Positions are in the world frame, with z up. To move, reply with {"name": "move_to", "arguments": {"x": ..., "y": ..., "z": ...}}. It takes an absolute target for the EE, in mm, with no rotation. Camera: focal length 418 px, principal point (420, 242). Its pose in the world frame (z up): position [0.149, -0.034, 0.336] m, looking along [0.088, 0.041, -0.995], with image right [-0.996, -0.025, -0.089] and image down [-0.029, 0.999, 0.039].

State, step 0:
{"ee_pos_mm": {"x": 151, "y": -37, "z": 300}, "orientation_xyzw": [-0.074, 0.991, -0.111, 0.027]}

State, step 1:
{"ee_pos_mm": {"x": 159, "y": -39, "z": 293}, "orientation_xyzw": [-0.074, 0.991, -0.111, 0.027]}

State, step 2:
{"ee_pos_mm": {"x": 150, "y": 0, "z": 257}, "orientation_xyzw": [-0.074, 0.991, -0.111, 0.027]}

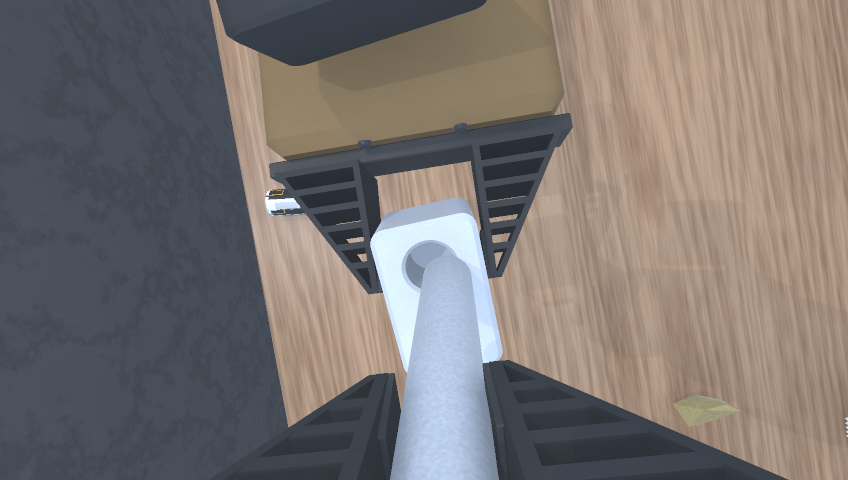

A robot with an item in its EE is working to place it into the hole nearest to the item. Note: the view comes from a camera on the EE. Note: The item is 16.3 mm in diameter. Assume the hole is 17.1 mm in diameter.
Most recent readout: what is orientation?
[-0.074, 0.991, -0.111, 0.027]

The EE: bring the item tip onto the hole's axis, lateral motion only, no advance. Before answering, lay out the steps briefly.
Now at {"x": 150, "y": 0, "z": 257}
Move by {"x": 6, "y": -3, "z": 1}
x: 150 + 6 = 156
y: 0 - 3 = -3
z: 257 + 1 = 258
Answer: {"name": "move_to", "arguments": {"x": 156, "y": -3, "z": 258}}

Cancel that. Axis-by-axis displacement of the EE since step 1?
{"x": -9, "y": 39, "z": -36}

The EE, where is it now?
{"x": 150, "y": 0, "z": 257}
